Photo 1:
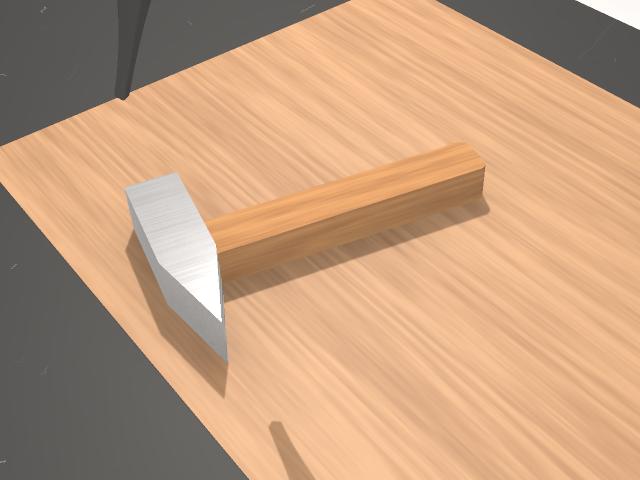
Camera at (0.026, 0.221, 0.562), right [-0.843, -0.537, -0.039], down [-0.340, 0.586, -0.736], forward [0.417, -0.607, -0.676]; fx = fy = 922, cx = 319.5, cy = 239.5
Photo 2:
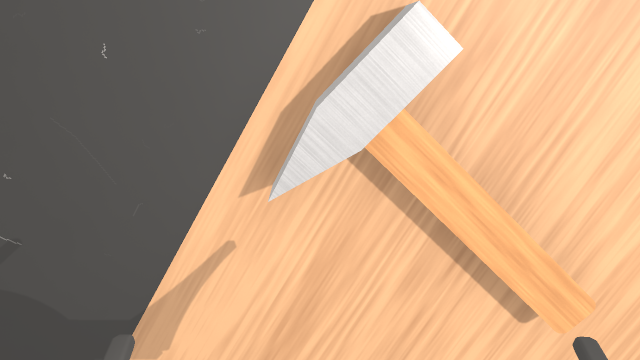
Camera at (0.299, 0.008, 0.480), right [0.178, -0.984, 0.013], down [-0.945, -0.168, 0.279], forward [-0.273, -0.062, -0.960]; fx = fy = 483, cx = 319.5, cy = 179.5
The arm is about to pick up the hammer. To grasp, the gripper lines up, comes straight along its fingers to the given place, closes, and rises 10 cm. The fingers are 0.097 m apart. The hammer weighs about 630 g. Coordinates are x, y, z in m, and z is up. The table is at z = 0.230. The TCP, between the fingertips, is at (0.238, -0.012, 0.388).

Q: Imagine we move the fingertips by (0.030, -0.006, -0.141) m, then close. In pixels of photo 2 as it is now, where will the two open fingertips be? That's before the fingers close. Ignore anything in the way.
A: (255, 113) and (455, 116)

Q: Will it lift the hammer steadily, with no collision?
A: No.

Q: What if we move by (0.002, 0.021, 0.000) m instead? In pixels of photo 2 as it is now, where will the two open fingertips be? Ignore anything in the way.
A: (34, 315) and (484, 317)

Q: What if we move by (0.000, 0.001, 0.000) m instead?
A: (129, 338) and (569, 340)
